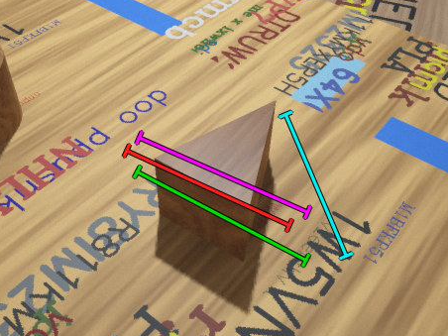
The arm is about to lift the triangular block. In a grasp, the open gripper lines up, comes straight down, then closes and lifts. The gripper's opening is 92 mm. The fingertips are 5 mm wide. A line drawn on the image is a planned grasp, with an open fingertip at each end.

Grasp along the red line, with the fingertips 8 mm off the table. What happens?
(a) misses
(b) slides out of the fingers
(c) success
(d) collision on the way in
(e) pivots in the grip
c
